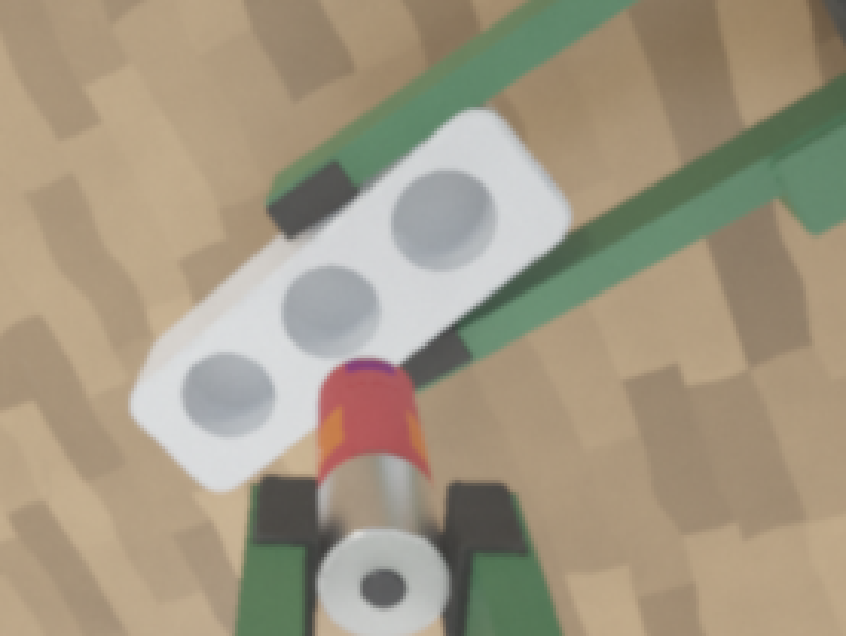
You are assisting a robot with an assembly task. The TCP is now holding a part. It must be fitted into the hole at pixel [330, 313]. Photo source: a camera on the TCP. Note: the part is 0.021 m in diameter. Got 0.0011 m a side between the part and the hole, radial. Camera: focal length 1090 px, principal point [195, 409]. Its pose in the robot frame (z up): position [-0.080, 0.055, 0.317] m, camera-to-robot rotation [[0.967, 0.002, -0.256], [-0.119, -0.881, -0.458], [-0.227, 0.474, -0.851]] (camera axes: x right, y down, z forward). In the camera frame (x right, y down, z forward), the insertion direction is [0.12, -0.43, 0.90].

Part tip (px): [365, 400]
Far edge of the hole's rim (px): [331, 359]
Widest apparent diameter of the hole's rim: 101 px
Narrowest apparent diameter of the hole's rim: 94 px
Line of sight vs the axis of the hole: 20.2°
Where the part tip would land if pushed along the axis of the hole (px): [363, 356]
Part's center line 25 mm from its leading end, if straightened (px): [368, 453]
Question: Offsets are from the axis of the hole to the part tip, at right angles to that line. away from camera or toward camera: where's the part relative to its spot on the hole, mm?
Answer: away from camera, 11.1 mm
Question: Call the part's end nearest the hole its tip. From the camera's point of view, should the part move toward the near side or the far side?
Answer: Toward the near side.
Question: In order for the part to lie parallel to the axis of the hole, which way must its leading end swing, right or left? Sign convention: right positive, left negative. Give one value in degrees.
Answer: 1.1
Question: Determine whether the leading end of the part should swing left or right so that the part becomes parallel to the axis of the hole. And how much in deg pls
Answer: 1.1° right
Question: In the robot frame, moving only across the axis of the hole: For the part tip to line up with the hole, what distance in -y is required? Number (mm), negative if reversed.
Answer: -11.4
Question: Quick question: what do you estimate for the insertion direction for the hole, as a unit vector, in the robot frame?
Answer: [-0.12, -0.05, -0.99]
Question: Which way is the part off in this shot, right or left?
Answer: It's off to the right.
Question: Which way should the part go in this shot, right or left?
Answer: It should go left.
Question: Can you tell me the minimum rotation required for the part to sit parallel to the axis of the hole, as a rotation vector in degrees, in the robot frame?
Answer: [0, -1, 0]
